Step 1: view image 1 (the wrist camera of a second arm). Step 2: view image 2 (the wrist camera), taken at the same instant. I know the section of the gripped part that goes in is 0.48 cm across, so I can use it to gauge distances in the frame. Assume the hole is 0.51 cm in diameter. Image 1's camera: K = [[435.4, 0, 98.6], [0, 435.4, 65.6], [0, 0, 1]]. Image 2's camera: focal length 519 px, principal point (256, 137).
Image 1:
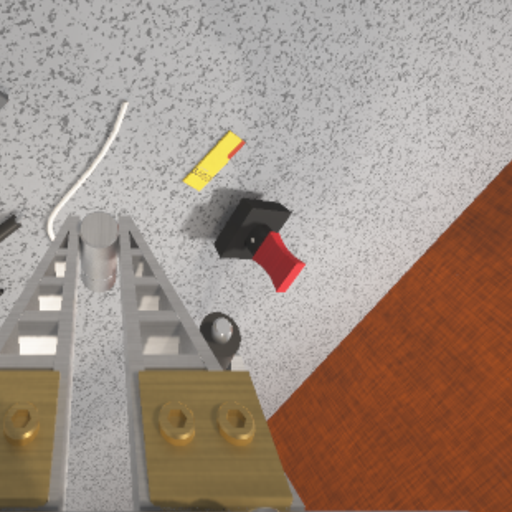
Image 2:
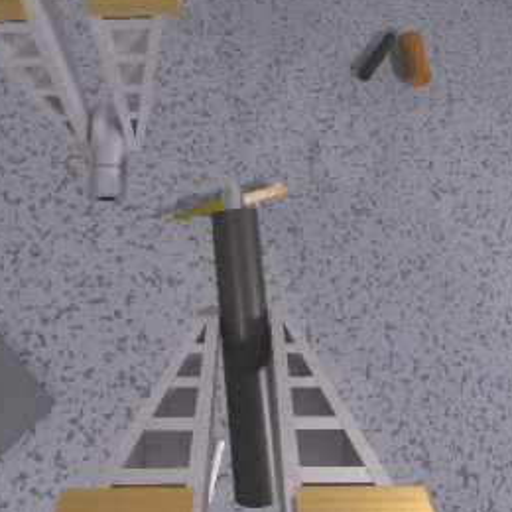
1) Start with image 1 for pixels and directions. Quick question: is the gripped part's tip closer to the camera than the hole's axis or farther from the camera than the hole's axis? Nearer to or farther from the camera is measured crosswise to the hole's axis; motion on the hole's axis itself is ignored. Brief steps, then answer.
Image 1: tip at (223, 326), hole at (99, 275)
Image 2: tip at (231, 183), hole at (106, 198)
Let g be the gap along the axis, d the offset away from image 1's camera, and s the offset to the right in image 1
s ≈ 33.7 mm
In image 1 it looks 11.7 mm out along the axis: 0.42 g - 0.86 d + 0.27 s = 11.7
In image 2 it looks -3.5 mm out along the axis: 0.98 g + 0.16 d - 0.1 s = -3.5
Solving: g = 0.3 mm, d = -2.9 mm
So: Closer

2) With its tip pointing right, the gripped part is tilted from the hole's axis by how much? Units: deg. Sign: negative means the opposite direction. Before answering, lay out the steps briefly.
Tip at (223, 326)
20 mm back along its center line: (213, 348)
If it were straight, that would be at (210, 354)
The difference has a component of 2.3 px right
At about 3.79 px/mm, that's 2.3 / 3.79 = 0.6 mm
Its rear end leans asin(0.6 / 20) = 2° that way, so its tip points left
So: -2

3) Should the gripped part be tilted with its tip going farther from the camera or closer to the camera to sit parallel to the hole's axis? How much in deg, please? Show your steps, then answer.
Tip at (223, 326)
20 mm back along its center line: (213, 348)
If it were straight, that would be at (210, 354)
The difference has a component of 7.0 px farther from the camera
At about 3.87 px/mm, that's 7.0 / 3.87 = 1.8 mm
Its rear end leans asin(1.8 / 20) = 5° that way, so its tip points closer to the camera
So: Farther, 5°

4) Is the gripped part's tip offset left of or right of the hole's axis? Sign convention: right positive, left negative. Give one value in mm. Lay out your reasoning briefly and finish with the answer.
Tip at (223, 326), hole at (99, 275)
Gap along the axis ≈ 0.3 mm
Pushed straight in, it lands at (223, 326)
Its miss has a component of 132.8 px right
Scale that way ≈ 3.94 px/mm
Offset = 132.8 / 3.94 = 33.7 mm
So: +33.7
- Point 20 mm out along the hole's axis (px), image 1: (99, 306)
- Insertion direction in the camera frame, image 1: [0.00, -0.77, -0.63]
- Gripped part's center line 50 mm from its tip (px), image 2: (253, 423)
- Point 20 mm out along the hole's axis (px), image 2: (103, 281)
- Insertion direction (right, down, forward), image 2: [-0.05, -0.95, 0.29]
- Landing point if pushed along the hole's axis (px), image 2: (231, 182)
